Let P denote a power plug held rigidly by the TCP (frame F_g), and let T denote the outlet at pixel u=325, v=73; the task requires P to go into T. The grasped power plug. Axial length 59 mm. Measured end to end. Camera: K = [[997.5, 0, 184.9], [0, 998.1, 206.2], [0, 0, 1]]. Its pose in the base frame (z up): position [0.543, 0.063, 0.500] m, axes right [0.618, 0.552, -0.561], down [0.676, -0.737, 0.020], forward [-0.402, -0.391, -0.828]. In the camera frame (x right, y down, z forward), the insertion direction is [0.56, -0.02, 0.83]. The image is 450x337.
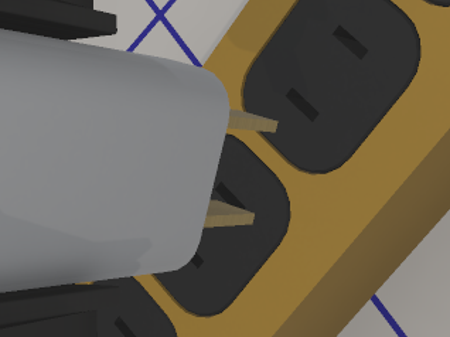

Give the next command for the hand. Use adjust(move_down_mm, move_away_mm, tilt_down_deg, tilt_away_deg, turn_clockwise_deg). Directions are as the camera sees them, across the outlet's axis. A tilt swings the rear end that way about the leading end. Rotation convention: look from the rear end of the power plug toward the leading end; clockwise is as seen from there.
adjust(-14.8, 4.9, 0, 0, 26)
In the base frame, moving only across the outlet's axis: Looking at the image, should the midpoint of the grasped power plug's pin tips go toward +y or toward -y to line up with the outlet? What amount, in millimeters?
+y, 9.6 mm
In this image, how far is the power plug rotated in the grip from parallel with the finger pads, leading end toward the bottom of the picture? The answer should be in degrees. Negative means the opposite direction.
0
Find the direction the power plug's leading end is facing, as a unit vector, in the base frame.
[0.00, 0.00, -1.00]
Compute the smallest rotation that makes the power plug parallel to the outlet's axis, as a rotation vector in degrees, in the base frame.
[0, 0, 0]
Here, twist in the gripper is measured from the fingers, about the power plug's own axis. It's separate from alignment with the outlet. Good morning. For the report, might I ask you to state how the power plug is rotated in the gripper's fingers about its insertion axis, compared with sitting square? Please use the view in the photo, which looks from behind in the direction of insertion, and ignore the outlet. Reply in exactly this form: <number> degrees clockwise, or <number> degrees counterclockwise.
17 degrees clockwise
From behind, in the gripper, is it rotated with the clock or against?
with
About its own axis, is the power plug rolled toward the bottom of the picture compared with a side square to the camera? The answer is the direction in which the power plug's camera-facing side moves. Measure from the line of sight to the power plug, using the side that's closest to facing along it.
yes
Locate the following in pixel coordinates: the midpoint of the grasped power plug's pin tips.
(246, 167)
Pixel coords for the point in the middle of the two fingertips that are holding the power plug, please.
(69, 162)
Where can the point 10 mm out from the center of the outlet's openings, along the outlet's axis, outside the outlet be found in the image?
(296, 68)
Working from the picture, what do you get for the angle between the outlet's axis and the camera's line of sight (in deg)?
27 degrees
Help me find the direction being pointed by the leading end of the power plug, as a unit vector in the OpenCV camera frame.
[0.56, -0.02, 0.83]
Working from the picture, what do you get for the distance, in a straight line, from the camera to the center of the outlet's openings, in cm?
16.3 cm
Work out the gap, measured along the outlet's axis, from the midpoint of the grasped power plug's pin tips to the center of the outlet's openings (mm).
29.6 mm
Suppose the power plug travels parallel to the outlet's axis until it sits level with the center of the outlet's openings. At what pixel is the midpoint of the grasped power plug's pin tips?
(341, 169)
